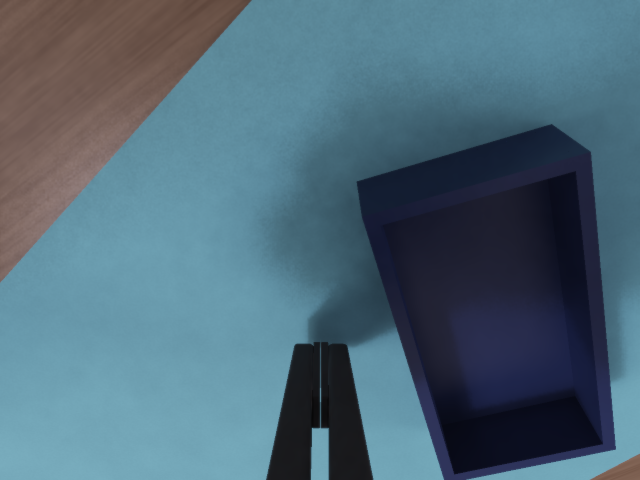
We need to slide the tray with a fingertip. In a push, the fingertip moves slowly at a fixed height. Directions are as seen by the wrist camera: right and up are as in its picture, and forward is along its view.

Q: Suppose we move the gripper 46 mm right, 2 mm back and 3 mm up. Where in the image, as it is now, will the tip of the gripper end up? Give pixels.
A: [453, 348]

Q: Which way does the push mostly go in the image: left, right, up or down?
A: right

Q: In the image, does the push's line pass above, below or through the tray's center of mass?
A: Below it

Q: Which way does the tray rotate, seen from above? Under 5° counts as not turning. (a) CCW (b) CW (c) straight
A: a
